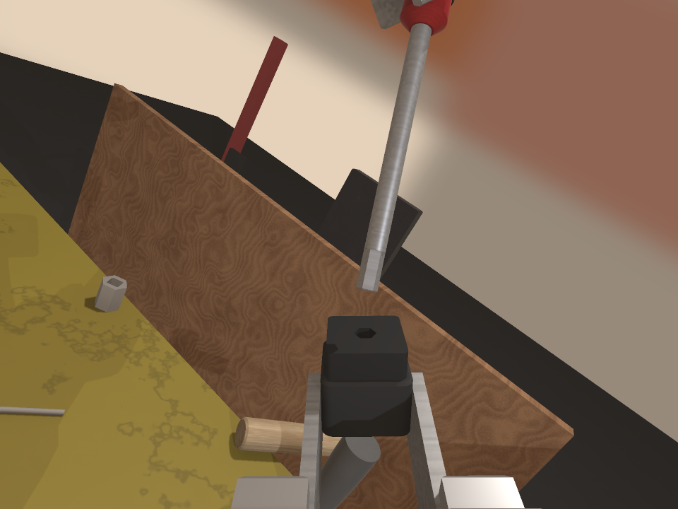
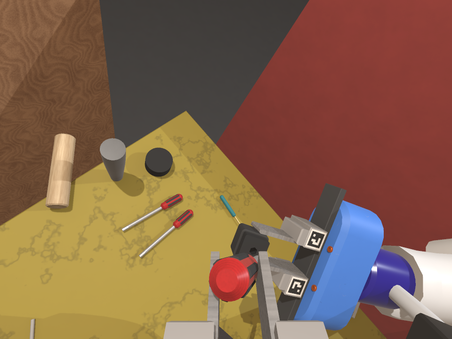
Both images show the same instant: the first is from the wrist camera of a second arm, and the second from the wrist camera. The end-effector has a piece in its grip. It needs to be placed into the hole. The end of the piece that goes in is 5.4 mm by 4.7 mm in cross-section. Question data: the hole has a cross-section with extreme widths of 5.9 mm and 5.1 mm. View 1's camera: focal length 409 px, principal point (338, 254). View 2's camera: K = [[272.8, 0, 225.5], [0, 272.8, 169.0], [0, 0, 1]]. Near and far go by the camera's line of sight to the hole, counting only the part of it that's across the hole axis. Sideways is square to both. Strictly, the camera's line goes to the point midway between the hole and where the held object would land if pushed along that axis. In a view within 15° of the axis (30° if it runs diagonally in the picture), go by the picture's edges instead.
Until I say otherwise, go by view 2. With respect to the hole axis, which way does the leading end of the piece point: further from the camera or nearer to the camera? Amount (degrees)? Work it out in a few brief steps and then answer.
Leading end at (258, 258)
50 mm back along its center line: (250, 264)
If it were straight, that would be at (282, 302)
The difference has a component of 41.7 px nearer to the camera
At about 1.85 px/mm, that's 41.7 / 1.85 = 22.5 mm
Its back end leans asin(22.5 / 50) = 27° that way, so its leading end points further from the camera
=> further, 27°
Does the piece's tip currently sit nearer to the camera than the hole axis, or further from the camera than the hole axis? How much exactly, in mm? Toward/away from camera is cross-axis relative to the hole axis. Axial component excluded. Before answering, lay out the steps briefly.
View 2: leading end at (258, 258), hole at (253, 251)
View 1: leading end at (366, 290), hole at (365, 333)
Let g be the gap along the axis, d the offset away from view 2's camera, and s the offset to the right in view 2
s ≈ 0.8 mm
In view 2 it looks 6.1 mm out along the axis: 0.43 g + 0.9 d = 6.1
In view 1 it looks 10.3 mm out along the axis: 0.87 g - 0.39 d - 0.3 s = 10.3
Solving: g = 12.5 mm, d = 0.8 mm
=> further, 0.8 mm
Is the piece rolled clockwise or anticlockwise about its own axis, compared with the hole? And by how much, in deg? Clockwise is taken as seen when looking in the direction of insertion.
clockwise, 1°
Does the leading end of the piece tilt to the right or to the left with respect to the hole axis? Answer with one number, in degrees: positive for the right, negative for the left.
6
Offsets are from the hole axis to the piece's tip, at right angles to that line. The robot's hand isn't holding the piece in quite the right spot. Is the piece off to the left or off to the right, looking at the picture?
It's off to the right.
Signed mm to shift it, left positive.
0.8 mm
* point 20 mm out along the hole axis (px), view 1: (366, 260)
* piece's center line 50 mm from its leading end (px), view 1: (406, 100)
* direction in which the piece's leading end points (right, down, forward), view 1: [-0.21, 0.97, -0.10]
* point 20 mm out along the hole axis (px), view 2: (259, 263)
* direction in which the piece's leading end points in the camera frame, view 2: [0.20, 0.25, 0.95]
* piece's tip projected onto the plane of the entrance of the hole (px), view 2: (254, 251)
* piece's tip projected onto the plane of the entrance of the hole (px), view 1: (365, 335)
